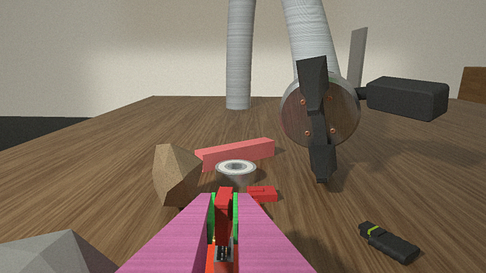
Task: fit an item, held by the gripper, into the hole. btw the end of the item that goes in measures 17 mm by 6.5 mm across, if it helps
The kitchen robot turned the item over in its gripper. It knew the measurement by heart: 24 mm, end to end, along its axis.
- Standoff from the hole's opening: 6.8 mm
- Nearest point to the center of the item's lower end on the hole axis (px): [224, 237]
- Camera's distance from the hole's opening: 15.9 cm
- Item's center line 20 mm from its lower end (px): [223, 202]
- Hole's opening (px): [224, 248]

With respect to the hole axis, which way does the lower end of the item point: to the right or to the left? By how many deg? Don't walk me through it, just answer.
0°

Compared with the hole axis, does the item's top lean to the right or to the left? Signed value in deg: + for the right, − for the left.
0

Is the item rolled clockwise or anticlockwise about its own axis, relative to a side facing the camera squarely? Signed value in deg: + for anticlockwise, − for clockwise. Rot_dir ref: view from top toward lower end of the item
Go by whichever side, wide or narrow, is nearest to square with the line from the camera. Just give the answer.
-10

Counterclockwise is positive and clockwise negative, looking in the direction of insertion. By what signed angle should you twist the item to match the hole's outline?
+7°

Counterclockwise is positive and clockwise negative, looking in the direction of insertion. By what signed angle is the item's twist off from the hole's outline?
-7°
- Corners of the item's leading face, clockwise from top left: [220, 225], [232, 226], [228, 246], [215, 245]

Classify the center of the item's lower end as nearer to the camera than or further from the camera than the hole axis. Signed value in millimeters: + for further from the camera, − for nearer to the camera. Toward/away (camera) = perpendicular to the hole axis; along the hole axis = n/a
1.4

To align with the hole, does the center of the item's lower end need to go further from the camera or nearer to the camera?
Nearer
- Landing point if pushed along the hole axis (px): [224, 246]
